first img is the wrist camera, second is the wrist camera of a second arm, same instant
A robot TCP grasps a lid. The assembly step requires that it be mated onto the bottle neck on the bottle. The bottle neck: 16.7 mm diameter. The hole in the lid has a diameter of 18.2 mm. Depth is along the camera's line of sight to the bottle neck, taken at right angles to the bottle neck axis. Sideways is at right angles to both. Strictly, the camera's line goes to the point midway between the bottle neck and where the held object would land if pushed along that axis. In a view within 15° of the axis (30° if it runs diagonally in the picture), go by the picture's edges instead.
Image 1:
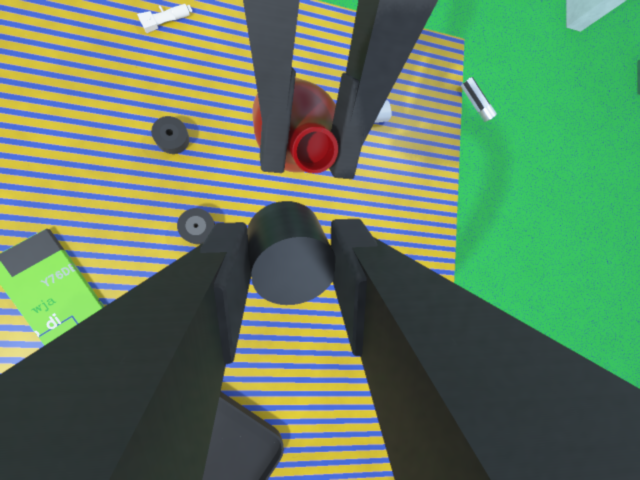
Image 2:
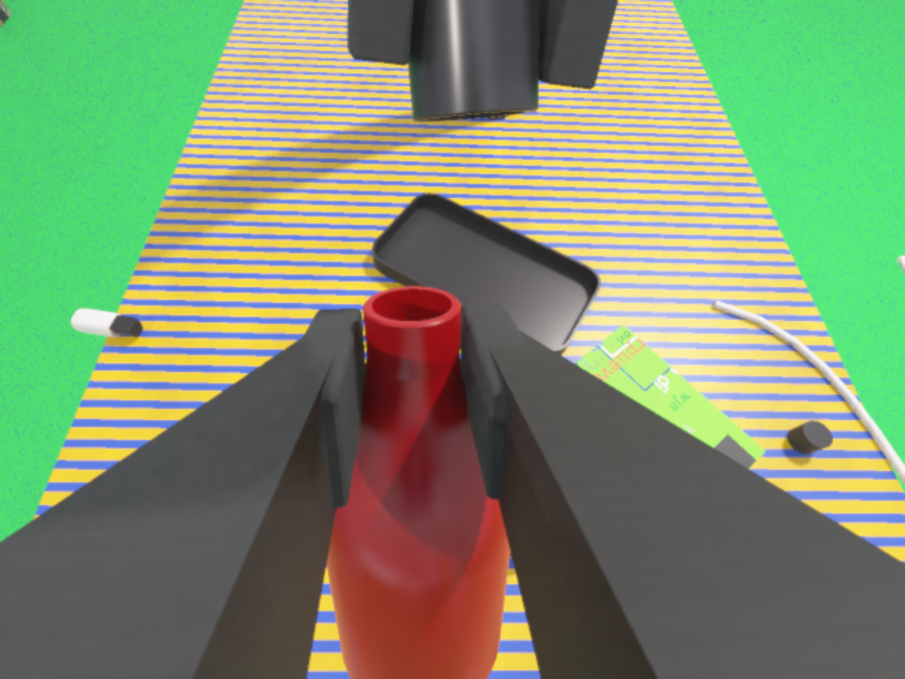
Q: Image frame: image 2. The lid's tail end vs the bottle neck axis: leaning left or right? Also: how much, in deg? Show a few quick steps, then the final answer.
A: Leading end at [474, 116]
10 mm back along its center line: [472, 51]
If it were straight, that would be at [477, 51]
The difference has a component of 4.6 px left
At about 5.86 px/mm, that's 4.6 / 5.86 = 0.8 mm
Its tail end leans asin(0.8 / 10) = 5° that way, so its leading end points right
Answer: left, 5°
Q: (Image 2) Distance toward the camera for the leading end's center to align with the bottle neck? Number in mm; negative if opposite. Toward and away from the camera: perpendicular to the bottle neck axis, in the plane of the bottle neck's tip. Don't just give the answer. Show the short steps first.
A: Image 2: leading end at [474, 116], bottle neck at [412, 303]
Image 1: leading end at [283, 233], bottle neck at [315, 151]
Let g be the gap along the axis, d the offset away from image 2's camera, and s the offset to the right in image 2
s ≈ 10.7 mm
In image 2 it looks 33.4 mm out along the axis: 0.92 g + 0.4 d - 0.03 s = 33.4
In image 1 it looks -22.6 mm across the axis (right is positive): -0.77 d - 0.64 s = -22.6
Solving: g = 27.8 mm, d = 20.5 mm
Answer: 20.5
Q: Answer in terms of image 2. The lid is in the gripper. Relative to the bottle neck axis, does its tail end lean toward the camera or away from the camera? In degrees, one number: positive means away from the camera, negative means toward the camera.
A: 5
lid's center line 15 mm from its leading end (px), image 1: [292, 263]
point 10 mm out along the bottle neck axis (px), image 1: [321, 158]
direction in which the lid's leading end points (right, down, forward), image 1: [-0.22, -0.56, 0.80]
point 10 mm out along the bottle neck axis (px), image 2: [410, 246]
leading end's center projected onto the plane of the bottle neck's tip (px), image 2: [469, 264]
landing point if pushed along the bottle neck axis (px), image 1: [276, 200]
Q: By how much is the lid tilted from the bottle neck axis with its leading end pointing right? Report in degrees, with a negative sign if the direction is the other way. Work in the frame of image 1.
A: -1
